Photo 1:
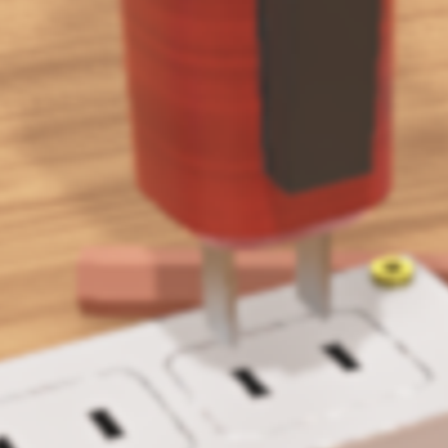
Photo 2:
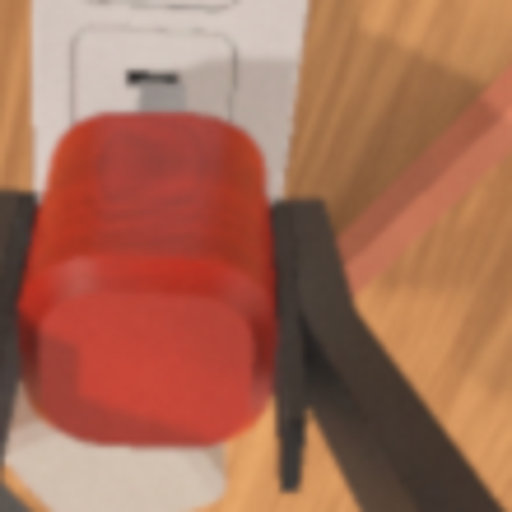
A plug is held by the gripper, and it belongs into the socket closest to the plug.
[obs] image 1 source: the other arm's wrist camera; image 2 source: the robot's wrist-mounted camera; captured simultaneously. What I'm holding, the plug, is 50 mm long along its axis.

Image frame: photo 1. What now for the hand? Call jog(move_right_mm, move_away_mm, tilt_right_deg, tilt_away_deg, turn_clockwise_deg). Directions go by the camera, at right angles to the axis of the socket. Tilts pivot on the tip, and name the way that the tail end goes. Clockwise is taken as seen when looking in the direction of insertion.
jog(3.2, -0.5, 0, 0, 2)
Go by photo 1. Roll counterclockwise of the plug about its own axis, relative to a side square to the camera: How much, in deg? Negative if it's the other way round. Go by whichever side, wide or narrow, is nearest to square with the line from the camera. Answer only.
27
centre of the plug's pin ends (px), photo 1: (268, 323)
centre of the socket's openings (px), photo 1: (296, 370)
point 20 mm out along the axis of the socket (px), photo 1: (292, 223)
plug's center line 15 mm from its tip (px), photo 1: (264, 211)
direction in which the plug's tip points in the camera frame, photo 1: [0.04, 0.79, 0.61]
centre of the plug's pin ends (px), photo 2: (162, 126)
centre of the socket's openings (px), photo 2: (150, 118)
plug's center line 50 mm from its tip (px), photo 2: (145, 374)
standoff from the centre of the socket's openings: 6.5 mm
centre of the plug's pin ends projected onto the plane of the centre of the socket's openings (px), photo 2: (164, 102)
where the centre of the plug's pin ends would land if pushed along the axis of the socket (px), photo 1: (270, 368)
